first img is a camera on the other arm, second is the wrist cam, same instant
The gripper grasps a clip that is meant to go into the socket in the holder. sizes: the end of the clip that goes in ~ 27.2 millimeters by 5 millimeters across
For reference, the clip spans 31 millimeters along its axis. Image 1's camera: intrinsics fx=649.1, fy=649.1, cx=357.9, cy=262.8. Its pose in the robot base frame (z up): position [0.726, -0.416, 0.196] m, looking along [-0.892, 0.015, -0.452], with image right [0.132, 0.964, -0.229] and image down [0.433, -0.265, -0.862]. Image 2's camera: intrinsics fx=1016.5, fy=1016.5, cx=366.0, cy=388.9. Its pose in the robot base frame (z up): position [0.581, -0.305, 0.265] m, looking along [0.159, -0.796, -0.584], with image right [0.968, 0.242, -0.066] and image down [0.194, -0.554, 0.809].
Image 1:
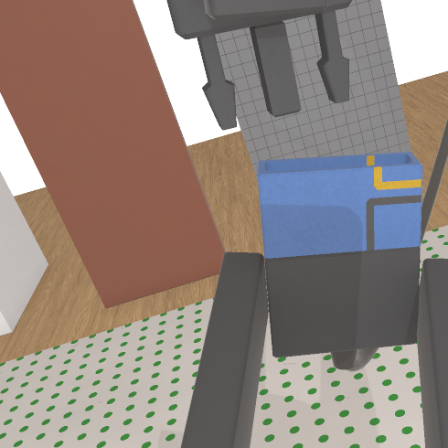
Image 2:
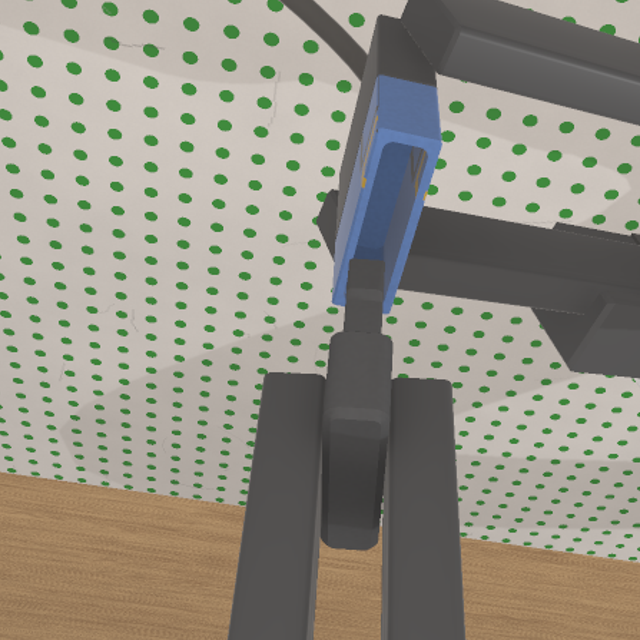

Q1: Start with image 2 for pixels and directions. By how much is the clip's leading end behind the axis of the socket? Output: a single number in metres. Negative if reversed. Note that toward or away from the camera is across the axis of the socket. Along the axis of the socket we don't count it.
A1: +0.0095

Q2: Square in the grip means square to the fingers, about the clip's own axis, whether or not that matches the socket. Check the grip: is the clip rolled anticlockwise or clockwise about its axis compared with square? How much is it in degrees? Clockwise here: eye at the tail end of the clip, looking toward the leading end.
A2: 0°

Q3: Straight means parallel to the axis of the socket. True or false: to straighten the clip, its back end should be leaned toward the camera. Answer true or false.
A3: true

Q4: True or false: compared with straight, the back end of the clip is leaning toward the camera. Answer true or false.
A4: false

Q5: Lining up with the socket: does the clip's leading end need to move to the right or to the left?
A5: right

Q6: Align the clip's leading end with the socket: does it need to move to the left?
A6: no

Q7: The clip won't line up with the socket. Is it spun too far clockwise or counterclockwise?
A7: It's spun 10° too far counterclockwise.

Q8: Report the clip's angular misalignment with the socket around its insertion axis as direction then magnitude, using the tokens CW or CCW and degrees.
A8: CCW 10

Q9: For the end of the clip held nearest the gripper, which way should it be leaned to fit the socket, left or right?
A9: right

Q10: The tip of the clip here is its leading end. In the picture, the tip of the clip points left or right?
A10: right
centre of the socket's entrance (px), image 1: x=338, y=162
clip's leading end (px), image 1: x=284, y=112
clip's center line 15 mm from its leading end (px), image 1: x=267, y=29
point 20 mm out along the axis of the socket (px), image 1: x=335, y=55
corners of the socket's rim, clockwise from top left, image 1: x=264, y=161, x=406, y=153, x=414, y=162, x=265, y=172
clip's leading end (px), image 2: x=363, y=320
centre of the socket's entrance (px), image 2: x=383, y=229
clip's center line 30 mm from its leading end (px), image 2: x=352, y=487
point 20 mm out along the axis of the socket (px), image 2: x=383, y=311
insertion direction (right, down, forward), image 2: [0.01, -0.67, 0.74]
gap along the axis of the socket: 0.0100 m
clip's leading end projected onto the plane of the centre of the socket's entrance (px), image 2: x=364, y=280
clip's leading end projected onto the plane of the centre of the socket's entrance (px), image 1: x=287, y=164

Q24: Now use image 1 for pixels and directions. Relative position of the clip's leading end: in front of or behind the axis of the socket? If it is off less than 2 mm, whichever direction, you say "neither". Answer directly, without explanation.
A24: neither
